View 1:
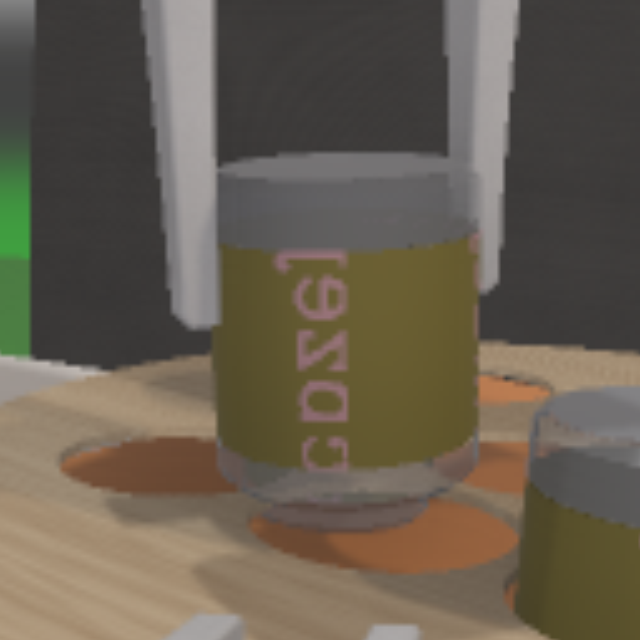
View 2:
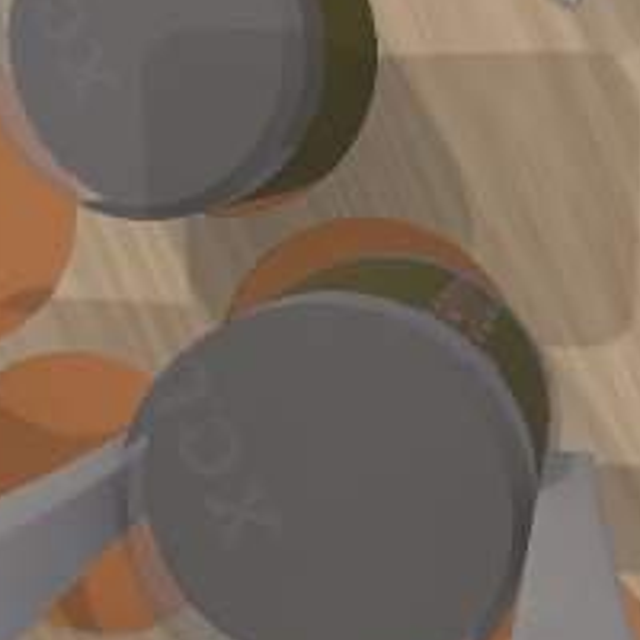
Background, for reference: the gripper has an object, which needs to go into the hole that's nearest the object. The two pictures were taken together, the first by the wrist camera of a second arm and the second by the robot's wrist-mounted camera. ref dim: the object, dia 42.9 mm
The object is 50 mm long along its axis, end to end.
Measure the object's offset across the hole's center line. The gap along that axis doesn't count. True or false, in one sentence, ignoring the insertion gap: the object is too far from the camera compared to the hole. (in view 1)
False, it is not too far from the camera.

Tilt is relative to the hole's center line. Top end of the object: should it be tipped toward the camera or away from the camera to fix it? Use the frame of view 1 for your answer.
away

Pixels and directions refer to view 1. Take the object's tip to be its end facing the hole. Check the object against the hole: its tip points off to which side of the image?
Right

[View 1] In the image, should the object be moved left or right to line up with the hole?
Right

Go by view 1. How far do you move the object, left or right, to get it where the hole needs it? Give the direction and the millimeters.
6.5 mm right
